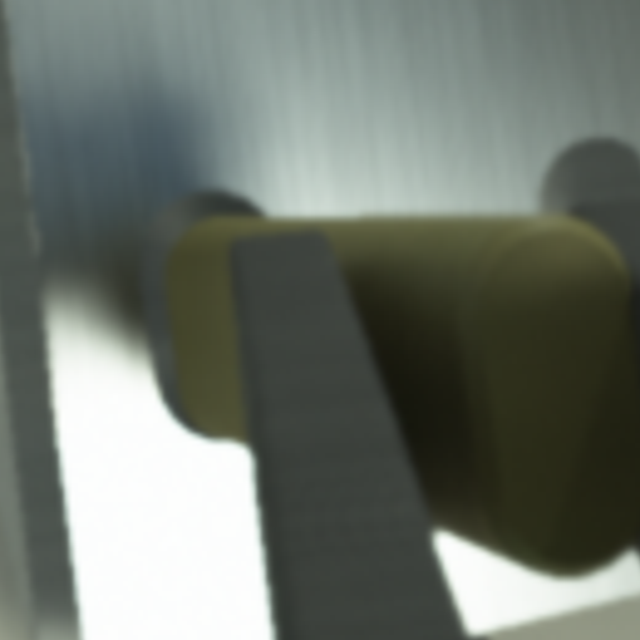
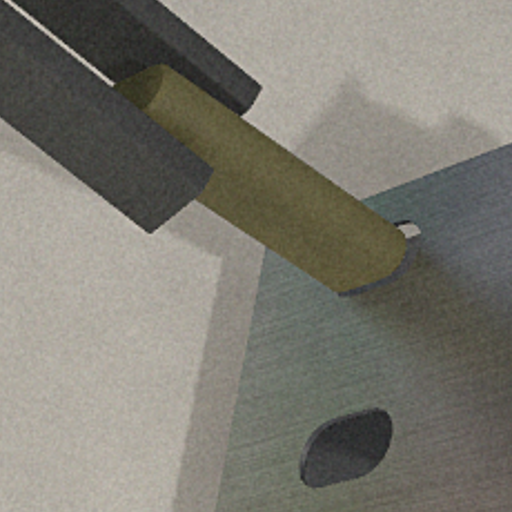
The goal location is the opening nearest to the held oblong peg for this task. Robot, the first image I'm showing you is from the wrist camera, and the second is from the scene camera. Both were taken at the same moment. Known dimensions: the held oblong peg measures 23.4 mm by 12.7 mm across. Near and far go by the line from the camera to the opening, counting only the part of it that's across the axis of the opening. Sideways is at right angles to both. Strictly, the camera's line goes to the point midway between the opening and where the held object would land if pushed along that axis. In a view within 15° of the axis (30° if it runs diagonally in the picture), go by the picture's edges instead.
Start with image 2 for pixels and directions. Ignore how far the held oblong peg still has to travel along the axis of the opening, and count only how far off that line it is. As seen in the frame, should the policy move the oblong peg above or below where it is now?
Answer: Above
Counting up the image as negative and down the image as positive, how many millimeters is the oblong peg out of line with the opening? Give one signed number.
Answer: +1 mm
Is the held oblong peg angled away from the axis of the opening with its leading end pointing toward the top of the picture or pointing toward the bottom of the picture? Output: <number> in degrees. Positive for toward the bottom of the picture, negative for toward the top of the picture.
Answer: 0
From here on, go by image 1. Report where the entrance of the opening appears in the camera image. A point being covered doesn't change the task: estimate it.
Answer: [219, 317]
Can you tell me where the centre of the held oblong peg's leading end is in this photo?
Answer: [227, 328]
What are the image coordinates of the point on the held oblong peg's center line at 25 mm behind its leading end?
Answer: [309, 345]
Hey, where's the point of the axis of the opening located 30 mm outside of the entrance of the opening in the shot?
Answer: [319, 335]
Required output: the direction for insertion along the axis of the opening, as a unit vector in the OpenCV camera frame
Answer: [-0.31, 0.06, 0.95]
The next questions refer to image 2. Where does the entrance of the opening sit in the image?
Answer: [374, 259]
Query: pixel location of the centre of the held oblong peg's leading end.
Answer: [369, 262]
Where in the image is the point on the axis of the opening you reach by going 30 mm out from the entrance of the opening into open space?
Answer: [280, 194]
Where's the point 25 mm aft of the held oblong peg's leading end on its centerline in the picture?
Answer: [291, 209]
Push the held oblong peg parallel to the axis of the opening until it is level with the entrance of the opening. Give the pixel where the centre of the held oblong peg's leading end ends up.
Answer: [370, 263]
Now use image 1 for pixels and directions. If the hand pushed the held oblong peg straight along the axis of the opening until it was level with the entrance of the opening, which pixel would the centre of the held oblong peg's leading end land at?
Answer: [227, 328]
